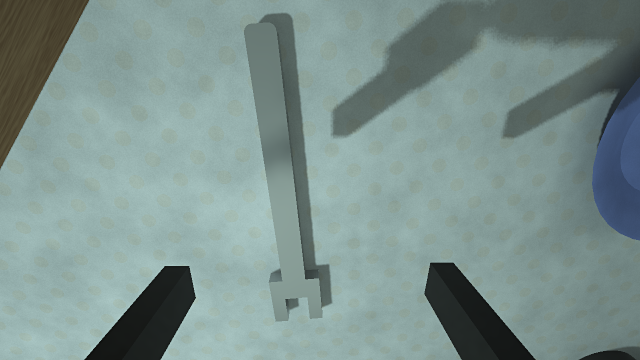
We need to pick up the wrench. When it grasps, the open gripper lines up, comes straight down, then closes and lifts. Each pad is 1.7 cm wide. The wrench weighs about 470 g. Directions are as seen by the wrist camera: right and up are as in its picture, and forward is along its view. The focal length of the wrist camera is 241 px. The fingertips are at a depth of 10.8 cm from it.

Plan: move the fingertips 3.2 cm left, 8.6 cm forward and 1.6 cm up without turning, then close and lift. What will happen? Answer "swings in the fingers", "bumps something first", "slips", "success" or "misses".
success

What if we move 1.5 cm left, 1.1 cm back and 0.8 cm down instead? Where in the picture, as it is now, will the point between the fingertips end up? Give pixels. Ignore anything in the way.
(272, 307)

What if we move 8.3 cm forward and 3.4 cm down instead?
(315, 277)

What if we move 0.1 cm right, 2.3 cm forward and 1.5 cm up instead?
(314, 233)
